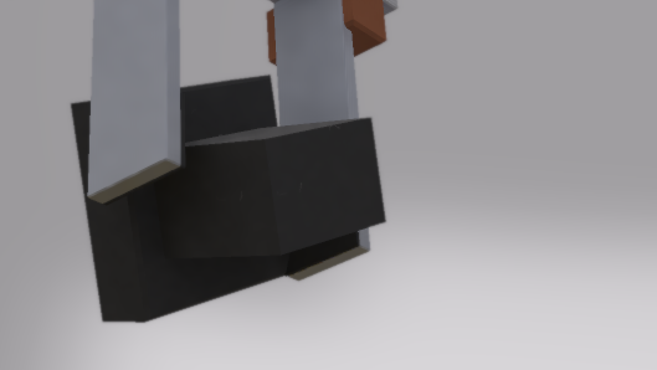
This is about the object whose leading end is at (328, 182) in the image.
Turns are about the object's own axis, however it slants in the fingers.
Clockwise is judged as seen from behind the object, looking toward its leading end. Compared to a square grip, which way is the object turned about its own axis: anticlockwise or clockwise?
Clockwise
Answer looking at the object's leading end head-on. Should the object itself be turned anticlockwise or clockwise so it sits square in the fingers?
Clockwise
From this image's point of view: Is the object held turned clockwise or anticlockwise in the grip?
Anticlockwise
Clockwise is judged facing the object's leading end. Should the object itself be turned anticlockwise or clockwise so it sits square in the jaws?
Clockwise
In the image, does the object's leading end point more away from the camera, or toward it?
Toward
